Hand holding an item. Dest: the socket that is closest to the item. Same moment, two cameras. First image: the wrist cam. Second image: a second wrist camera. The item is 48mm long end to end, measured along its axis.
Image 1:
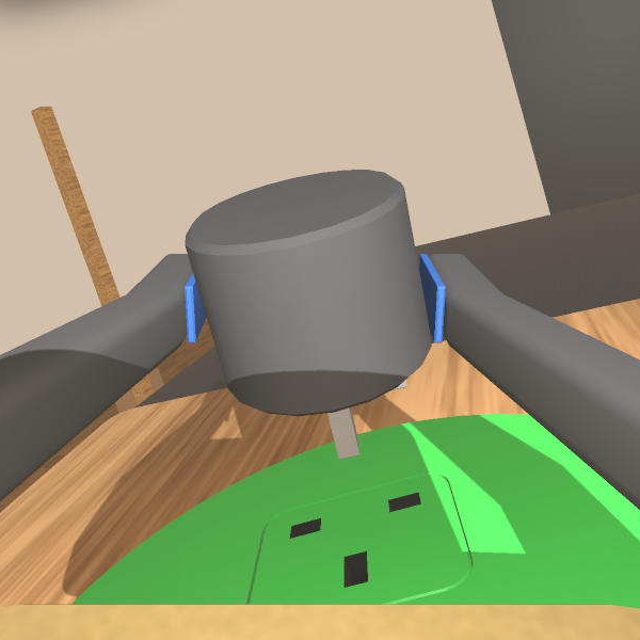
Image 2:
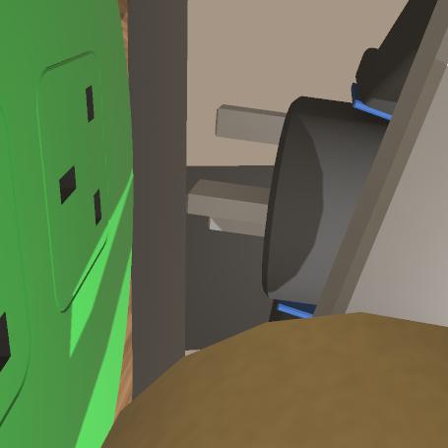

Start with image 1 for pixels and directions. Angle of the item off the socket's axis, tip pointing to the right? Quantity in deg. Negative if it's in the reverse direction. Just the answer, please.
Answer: -4
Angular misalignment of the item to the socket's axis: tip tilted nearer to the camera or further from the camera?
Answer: further
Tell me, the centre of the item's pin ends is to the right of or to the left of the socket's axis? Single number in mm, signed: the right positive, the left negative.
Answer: 5.7
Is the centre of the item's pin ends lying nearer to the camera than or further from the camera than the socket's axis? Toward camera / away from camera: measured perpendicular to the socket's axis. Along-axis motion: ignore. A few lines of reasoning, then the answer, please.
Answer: Image 1: tip at (345, 422), socket at (355, 543)
Image 2: tip at (202, 182), socket at (80, 171)
Let g be the gap along the axis, d the offset away from image 1's camera, and s the offset to the right in image 1
s ≈ 5.7 mm
In image 1 it looks 21.3 mm out along the axis: 0.84 g + 0.54 d - 0.01 s = 21.3
In image 2 it looks 2.5 mm across the axis (down is positive): -0.46 d + 0.89 s = 2.5
Solving: g = 21.8 mm, d = 5.6 mm
Answer: further
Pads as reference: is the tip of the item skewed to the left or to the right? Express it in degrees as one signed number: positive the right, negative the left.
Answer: 12
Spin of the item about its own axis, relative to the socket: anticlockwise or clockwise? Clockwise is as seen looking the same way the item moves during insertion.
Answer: anticlockwise
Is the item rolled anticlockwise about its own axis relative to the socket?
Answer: yes
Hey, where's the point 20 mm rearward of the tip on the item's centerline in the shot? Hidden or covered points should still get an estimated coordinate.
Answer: (324, 336)
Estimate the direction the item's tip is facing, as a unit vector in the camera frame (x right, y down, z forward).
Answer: [0.22, 0.93, 0.29]
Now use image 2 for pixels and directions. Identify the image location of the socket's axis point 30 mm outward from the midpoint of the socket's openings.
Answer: (241, 169)
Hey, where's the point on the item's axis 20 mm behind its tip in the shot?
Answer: (298, 195)
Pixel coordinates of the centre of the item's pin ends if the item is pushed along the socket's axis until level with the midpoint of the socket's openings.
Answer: (91, 183)
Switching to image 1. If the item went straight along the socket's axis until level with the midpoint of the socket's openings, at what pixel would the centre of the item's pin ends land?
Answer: (376, 518)
